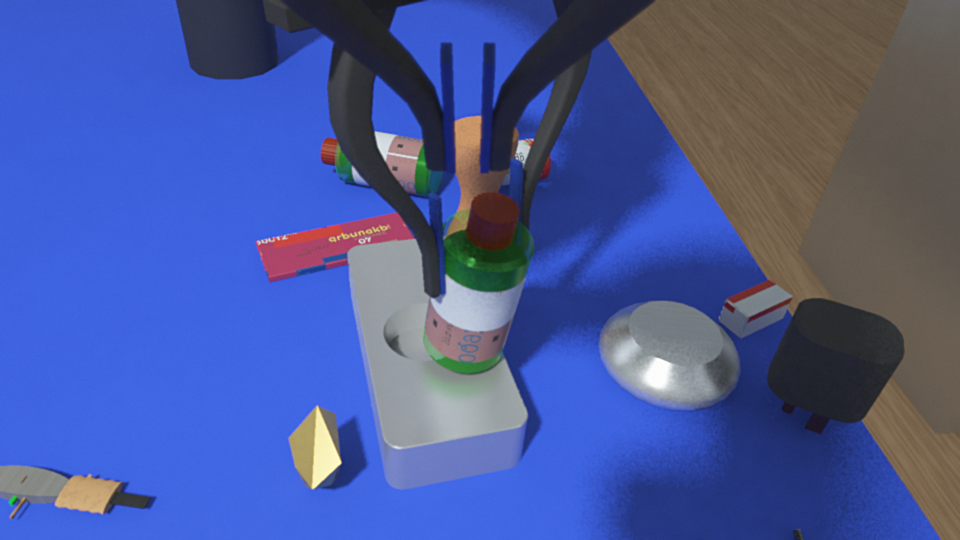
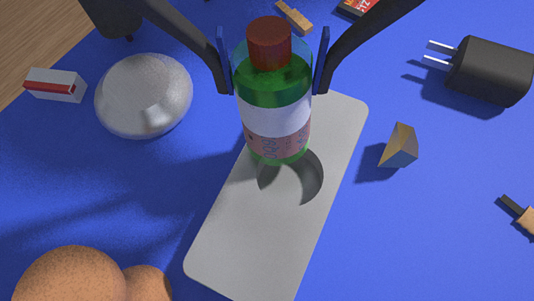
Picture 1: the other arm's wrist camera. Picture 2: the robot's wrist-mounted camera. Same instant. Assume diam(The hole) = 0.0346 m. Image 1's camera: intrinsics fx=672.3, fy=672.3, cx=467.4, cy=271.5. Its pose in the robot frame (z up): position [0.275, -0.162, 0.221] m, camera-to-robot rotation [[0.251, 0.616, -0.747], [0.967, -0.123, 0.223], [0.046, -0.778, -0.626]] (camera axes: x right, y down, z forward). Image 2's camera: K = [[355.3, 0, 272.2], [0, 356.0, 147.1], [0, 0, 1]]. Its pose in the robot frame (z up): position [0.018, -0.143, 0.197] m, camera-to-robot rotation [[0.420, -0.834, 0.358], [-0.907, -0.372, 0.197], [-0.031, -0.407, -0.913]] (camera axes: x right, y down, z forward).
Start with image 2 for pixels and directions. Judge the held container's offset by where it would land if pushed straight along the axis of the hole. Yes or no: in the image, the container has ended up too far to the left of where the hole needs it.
Yes
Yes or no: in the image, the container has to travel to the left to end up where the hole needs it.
No
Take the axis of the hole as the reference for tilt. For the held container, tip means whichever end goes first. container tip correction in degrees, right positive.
-2
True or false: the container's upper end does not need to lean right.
false
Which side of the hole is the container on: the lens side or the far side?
the far side
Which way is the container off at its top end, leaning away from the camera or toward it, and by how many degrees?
Away from the camera, 8°
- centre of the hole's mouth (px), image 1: (425, 330)
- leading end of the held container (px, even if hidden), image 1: (462, 343)
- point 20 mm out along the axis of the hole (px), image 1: (425, 294)
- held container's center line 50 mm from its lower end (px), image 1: (484, 253)
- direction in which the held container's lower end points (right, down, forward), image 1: [-0.16, 0.71, 0.69]
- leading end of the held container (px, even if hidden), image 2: (277, 140)
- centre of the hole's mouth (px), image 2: (289, 173)
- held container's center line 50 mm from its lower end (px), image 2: (272, 72)
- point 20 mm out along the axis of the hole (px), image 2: (290, 159)
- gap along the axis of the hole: 2.9 mm
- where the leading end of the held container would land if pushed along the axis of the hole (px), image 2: (278, 142)
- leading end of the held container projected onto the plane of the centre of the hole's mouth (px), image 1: (462, 348)
